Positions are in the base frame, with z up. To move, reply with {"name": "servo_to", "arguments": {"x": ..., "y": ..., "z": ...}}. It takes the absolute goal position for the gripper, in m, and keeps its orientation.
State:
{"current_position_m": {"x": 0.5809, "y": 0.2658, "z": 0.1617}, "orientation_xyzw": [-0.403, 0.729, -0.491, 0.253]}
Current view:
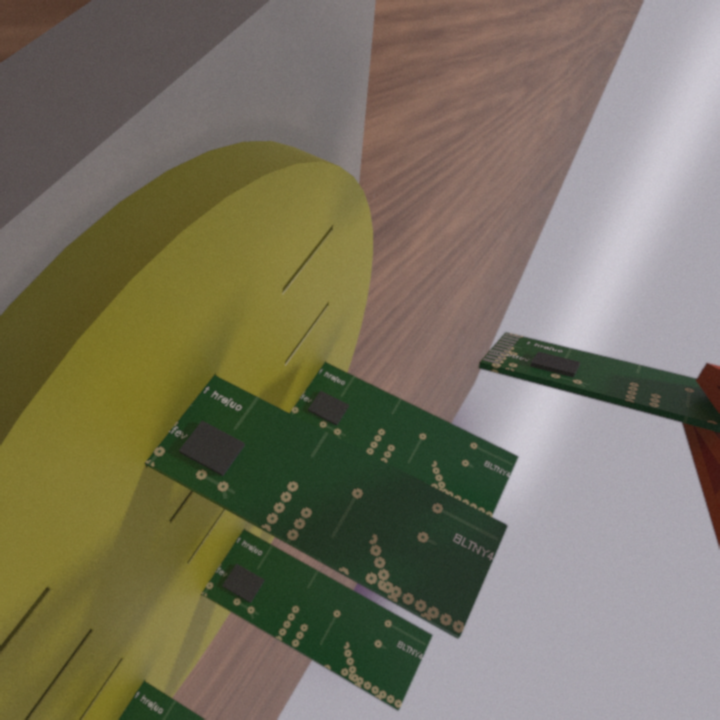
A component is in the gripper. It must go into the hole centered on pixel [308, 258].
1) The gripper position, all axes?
{"x": 0.5809, "y": 0.2658, "z": 0.1617}
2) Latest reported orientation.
[-0.403, 0.729, -0.491, 0.253]
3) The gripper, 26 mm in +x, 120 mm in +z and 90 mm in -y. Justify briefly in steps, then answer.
Now at {"x": 0.5809, "y": 0.2658, "z": 0.1617}
Move by {"x": 0.0260, "y": -0.0900, "z": 0.1200}
x: 0.5809 + 0.0260 = 0.6069
y: 0.2658 - 0.0900 = 0.1758
z: 0.1617 + 0.1200 = 0.2817
Final answer: {"name": "servo_to", "arguments": {"x": 0.6069, "y": 0.1758, "z": 0.2817}}
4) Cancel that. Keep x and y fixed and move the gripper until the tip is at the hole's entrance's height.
{"name": "servo_to", "arguments": {"x": 0.5809, "y": 0.2658, "z": 0.1177}}
